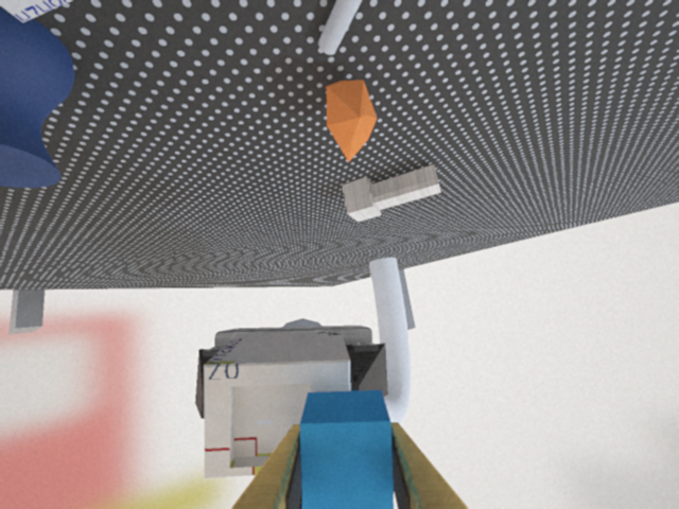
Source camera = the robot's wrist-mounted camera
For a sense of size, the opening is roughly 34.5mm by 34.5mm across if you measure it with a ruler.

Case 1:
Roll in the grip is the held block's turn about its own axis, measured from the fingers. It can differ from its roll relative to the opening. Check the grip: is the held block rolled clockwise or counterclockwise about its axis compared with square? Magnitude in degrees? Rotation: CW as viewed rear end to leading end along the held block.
1° counterclockwise
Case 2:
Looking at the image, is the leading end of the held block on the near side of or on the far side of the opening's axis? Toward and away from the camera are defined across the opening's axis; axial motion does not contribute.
near side
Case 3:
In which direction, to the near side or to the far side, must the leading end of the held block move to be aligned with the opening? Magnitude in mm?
2.0 mm to the far side
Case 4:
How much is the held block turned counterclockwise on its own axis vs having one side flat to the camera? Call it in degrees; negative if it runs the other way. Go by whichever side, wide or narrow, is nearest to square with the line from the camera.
1
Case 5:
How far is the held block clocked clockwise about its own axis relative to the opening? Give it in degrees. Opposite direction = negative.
-1
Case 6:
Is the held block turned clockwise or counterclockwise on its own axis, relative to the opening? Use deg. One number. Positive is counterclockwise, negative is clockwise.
1
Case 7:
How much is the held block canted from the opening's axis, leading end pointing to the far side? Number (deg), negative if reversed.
0
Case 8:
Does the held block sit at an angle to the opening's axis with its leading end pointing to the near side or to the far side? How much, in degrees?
0°
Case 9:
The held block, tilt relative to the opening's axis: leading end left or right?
right
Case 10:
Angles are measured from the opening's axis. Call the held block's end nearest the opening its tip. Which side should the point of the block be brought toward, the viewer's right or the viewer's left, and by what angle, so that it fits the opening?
The viewer's left, 5°
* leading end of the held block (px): (345,428)
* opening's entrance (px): (270,425)
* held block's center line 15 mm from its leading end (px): (346,451)
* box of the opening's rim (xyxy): [229, 383, 310, 468]
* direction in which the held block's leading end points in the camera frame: [0.01, 0.02, 1.00]
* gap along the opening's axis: 5.1 mm
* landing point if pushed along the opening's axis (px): (344,421)
